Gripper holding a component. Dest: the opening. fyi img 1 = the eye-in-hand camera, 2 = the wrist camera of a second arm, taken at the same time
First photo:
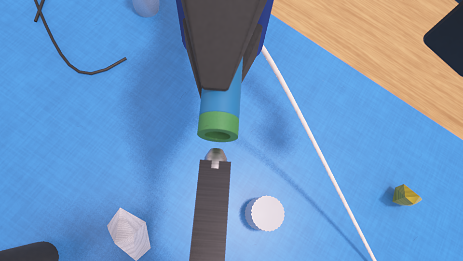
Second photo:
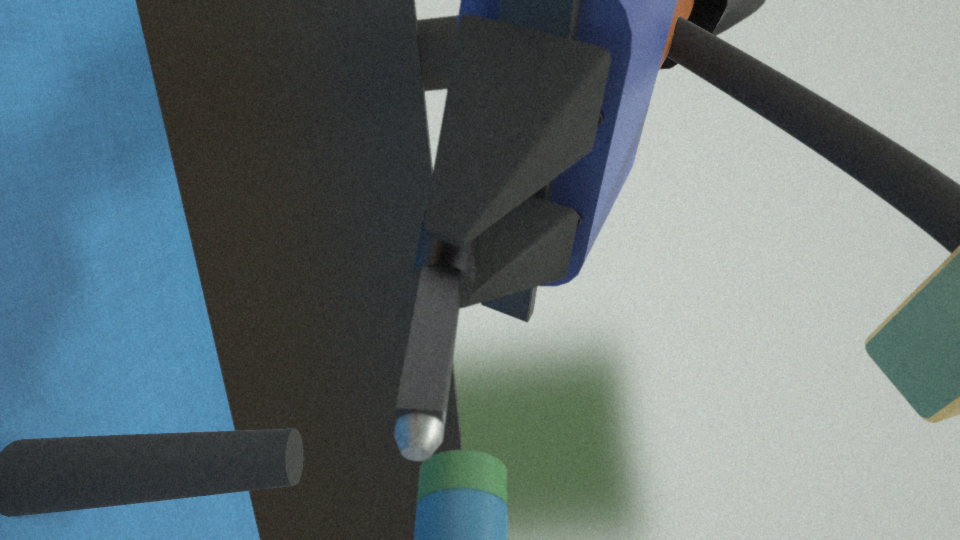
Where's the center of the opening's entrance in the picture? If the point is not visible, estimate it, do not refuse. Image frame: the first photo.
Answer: [217, 135]
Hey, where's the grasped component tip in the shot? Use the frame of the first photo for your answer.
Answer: [216, 150]
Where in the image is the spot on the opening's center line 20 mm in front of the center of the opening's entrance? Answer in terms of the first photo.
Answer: [213, 189]
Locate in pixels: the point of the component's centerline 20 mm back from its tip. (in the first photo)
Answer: [212, 200]
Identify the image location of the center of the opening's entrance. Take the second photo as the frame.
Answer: [463, 470]
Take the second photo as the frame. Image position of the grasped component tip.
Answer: [415, 454]
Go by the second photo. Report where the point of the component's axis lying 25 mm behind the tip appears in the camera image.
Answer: [432, 344]
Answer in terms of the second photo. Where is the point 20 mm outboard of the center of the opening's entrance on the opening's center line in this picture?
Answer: [466, 376]
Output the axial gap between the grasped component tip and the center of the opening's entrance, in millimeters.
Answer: 3.1
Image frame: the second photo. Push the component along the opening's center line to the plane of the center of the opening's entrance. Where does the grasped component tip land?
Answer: [414, 469]
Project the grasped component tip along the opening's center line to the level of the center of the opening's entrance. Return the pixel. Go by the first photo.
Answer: [217, 142]
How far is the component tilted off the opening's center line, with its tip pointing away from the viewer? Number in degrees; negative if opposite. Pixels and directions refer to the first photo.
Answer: 4
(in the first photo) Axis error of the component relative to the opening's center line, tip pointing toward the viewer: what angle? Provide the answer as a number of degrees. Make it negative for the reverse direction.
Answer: -4
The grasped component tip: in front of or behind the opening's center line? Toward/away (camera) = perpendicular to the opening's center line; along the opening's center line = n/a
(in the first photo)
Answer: Behind
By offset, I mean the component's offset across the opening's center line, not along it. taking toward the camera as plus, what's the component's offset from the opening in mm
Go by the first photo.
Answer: -8.7 mm
